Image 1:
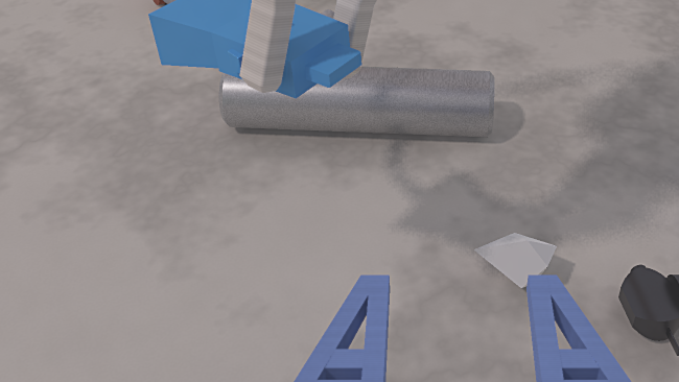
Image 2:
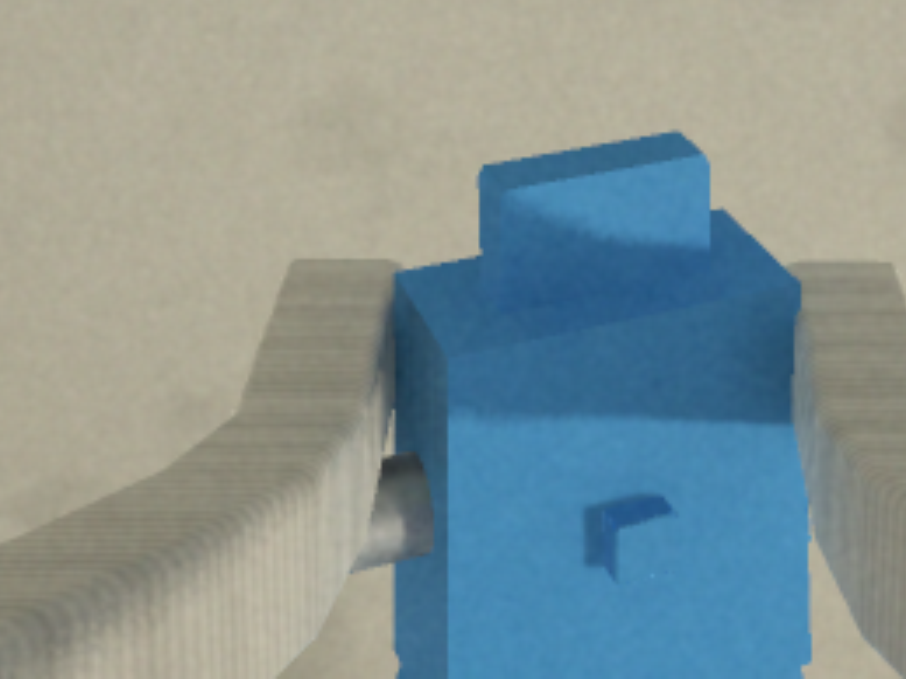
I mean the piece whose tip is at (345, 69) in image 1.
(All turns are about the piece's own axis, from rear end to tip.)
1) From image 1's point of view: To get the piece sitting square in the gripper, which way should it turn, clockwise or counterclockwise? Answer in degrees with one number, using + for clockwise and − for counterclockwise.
22
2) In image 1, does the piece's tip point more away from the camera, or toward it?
Toward
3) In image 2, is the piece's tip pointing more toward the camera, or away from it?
Toward
